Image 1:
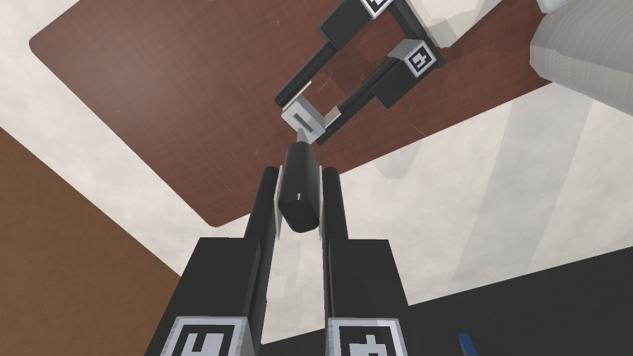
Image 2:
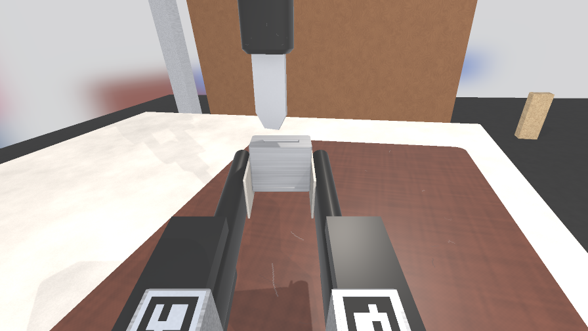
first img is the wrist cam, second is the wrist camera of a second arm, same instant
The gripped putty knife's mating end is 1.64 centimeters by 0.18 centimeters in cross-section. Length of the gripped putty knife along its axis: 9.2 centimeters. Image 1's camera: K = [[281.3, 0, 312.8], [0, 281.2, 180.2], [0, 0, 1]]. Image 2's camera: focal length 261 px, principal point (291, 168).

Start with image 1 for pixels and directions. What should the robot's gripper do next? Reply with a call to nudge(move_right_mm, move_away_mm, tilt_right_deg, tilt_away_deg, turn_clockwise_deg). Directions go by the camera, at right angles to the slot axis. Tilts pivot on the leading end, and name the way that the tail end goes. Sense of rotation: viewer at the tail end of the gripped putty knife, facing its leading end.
nudge(-1.4, -5.5, -1, 0, -21)
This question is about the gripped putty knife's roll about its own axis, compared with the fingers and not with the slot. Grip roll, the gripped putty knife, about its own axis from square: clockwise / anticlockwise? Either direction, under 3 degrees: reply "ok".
anticlockwise
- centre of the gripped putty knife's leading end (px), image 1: (304, 133)
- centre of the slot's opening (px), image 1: (303, 123)
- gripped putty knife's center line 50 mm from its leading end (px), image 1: (302, 169)
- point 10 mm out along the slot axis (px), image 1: (303, 128)
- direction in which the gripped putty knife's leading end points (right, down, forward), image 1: [0.00, -0.55, 0.84]
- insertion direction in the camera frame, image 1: [0.01, -0.54, 0.84]
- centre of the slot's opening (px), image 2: (280, 141)
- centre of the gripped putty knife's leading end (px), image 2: (271, 128)
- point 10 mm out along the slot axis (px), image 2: (280, 121)
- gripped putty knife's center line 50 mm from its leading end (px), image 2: (266, 15)
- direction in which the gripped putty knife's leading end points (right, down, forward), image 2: [0.01, 0.88, 0.47]
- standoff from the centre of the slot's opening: 5.3 mm
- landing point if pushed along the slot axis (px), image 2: (272, 138)
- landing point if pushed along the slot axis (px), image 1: (304, 130)
